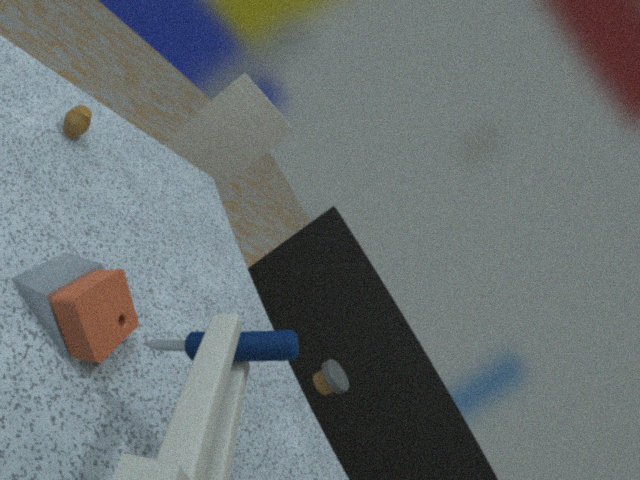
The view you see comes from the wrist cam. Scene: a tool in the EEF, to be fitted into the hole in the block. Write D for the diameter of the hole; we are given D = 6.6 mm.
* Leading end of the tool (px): [143, 343]
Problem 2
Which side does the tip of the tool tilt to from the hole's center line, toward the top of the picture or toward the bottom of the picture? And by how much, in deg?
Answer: Down, 1°
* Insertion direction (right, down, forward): [-1.00, 0.07, 0.06]
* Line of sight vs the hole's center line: 51°
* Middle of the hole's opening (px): [123, 321]
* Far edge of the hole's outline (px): [126, 321]
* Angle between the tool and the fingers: 90°
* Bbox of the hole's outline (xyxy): [119, 315, 126, 327]
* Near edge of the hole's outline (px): [119, 320]
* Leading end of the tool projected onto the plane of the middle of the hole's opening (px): [101, 339]
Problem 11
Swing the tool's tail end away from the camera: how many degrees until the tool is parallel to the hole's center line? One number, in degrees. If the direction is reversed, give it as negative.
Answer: -5
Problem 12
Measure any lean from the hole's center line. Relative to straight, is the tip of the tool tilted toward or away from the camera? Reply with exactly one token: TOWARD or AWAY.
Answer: TOWARD
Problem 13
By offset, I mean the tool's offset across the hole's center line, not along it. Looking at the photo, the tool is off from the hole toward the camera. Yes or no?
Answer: Yes
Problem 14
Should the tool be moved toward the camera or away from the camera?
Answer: away from the camera
